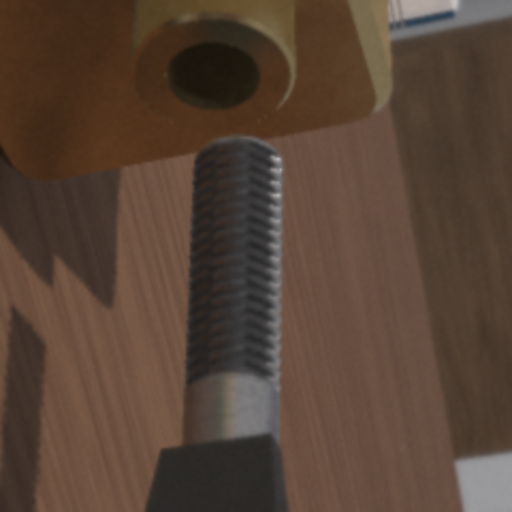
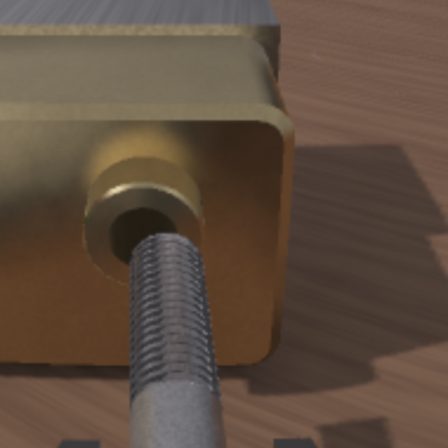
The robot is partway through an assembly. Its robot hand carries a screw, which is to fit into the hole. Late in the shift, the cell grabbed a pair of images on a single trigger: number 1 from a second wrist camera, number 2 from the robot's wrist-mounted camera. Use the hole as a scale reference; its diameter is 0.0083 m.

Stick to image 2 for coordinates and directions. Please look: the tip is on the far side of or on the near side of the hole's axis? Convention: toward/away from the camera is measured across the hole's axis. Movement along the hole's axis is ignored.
Near side
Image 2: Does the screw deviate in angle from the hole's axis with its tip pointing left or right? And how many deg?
2° left
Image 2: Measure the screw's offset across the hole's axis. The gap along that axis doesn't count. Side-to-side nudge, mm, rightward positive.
-3 mm
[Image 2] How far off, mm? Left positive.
-3 mm
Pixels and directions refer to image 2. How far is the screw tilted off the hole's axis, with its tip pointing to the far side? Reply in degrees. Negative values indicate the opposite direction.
-2
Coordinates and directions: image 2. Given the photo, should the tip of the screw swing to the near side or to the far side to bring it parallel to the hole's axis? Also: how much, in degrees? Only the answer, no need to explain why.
2° to the far side
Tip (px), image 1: (238, 163)
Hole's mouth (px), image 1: (213, 77)
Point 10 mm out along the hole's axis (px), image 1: (211, 166)
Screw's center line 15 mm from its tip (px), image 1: (234, 309)
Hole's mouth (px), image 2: (143, 238)
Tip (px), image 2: (166, 262)
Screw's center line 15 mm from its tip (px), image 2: (171, 350)
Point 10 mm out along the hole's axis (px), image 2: (141, 285)
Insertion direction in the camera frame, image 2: [0.00, -0.30, 0.96]
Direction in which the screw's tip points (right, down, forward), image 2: [-0.03, -0.32, 0.95]
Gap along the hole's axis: 0.008 m
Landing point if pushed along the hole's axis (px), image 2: (166, 227)
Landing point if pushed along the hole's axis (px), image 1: (238, 94)
